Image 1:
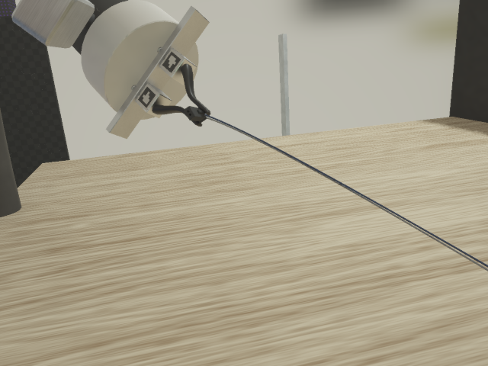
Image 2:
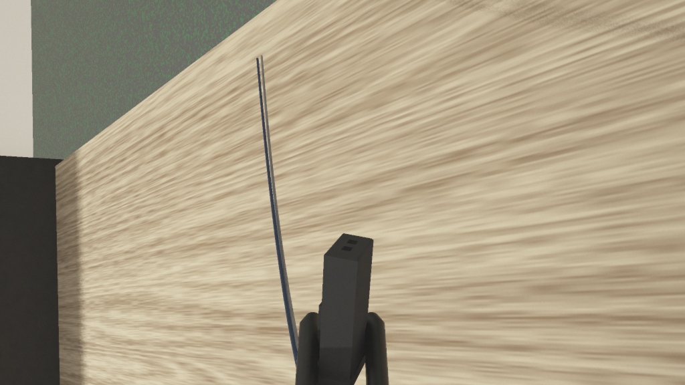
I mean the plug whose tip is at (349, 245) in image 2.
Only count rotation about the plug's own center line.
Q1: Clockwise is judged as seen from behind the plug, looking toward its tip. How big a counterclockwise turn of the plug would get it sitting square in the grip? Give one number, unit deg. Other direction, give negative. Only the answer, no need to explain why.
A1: -19
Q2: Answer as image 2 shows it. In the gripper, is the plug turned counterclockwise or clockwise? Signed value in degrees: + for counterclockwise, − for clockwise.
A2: -19
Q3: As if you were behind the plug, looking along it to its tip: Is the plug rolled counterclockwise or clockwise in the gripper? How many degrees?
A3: Counterclockwise, 19 degrees
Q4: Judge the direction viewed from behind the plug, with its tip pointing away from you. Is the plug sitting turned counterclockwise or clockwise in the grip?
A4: Counterclockwise
